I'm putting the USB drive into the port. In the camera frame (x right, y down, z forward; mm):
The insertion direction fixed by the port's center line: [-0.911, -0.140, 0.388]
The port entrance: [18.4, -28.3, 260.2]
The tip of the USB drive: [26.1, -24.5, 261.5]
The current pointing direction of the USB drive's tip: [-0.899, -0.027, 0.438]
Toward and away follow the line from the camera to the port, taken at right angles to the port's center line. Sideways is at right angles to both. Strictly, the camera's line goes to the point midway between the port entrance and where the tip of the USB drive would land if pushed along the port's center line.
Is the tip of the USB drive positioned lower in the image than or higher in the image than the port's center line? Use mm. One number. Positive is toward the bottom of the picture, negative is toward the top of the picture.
3.1
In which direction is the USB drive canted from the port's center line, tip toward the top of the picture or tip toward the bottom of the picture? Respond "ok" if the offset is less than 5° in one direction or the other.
down
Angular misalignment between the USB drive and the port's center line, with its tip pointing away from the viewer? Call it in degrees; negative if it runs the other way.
3
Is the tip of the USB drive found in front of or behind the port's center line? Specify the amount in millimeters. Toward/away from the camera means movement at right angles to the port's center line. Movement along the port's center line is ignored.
4.1 mm behind
